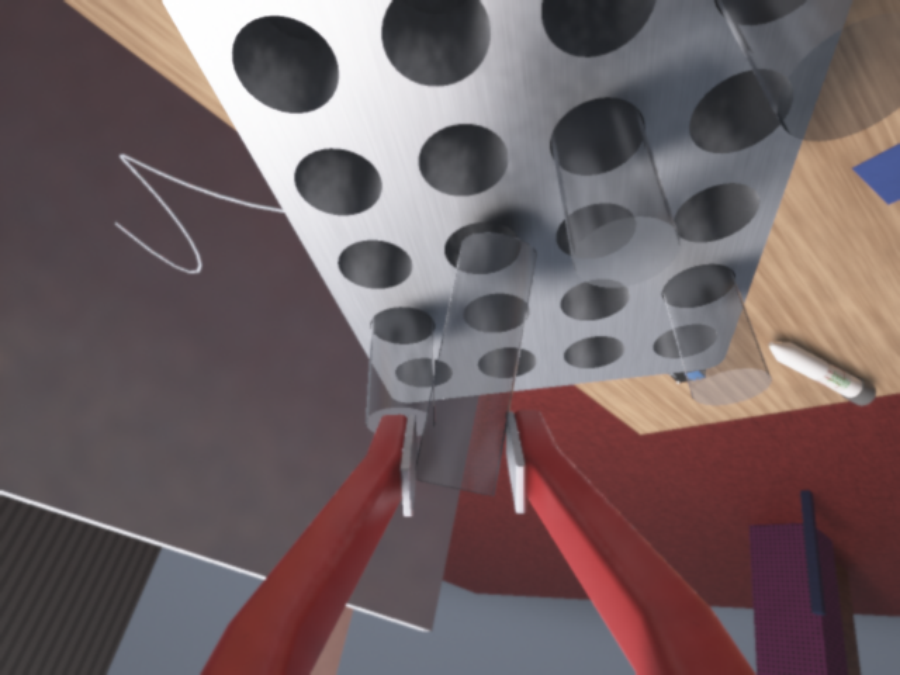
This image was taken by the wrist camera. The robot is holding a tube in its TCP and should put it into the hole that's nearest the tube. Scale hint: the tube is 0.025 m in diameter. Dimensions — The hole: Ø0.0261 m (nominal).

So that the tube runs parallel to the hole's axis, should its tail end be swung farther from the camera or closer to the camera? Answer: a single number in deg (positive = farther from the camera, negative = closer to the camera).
-20
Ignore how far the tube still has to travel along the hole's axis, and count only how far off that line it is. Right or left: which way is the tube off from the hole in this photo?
It's off to the right.
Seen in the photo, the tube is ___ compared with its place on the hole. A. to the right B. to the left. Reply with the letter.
A
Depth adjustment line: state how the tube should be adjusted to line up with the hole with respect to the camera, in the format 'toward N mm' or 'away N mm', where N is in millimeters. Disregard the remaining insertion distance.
away 6 mm
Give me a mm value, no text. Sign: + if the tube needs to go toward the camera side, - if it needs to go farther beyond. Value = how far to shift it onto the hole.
-6
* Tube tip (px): [499, 247]
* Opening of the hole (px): [482, 249]
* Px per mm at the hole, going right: 2.9
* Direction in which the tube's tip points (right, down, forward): [0.20, -0.96, 0.21]
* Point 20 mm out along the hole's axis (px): [485, 296]
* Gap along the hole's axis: 5 mm
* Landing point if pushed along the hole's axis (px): [498, 236]
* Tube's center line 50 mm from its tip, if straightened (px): [512, 379]
